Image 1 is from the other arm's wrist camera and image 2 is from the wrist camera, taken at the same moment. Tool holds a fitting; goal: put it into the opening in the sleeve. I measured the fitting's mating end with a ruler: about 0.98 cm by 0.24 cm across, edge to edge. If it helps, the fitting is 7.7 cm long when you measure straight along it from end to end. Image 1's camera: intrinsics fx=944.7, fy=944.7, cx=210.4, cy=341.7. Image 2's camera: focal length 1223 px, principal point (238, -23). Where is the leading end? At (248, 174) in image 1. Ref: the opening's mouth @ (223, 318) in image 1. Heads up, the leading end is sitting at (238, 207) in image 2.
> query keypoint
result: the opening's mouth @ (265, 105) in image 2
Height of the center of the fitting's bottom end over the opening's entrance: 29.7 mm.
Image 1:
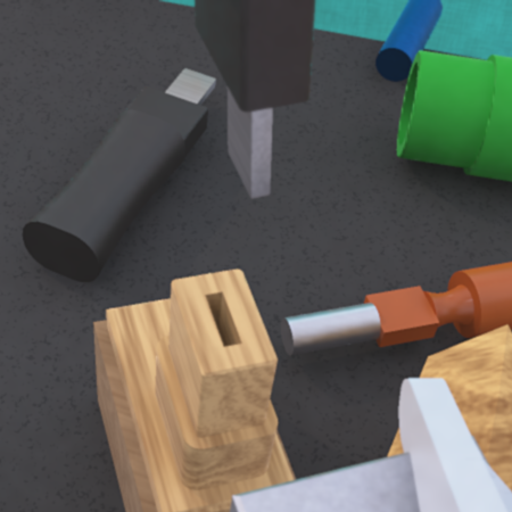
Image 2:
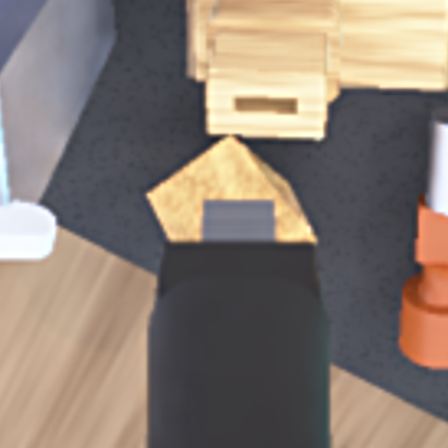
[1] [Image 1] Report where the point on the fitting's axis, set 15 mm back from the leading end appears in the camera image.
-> (249, 66)
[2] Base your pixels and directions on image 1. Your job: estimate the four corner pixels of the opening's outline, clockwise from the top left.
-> (204, 294), (222, 291), (242, 343), (223, 347)
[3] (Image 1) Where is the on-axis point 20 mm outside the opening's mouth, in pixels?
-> (234, 223)
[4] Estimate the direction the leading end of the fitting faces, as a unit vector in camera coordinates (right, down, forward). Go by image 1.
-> [0.02, 0.67, 0.74]
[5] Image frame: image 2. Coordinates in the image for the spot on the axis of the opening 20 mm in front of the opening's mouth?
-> (254, 168)
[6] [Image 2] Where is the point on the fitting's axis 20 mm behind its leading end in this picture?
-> (238, 286)
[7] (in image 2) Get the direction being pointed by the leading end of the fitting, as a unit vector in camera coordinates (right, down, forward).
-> [0.00, -0.30, 0.95]
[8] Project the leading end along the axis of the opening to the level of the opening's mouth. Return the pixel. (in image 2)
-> (257, 108)
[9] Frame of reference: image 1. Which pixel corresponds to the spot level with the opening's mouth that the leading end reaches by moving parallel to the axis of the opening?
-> (229, 324)
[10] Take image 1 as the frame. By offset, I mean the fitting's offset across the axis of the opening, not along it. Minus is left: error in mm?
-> 1.0 mm
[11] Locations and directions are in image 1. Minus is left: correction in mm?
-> -1.0 mm
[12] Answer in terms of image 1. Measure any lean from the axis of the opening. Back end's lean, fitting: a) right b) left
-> b
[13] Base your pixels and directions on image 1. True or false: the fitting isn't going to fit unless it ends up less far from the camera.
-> False
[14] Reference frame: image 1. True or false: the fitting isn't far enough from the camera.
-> True
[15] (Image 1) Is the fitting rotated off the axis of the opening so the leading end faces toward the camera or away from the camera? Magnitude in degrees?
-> 4° toward
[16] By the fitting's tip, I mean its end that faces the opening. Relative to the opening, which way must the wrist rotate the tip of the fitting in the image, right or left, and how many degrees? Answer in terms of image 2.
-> Right, 5 degrees
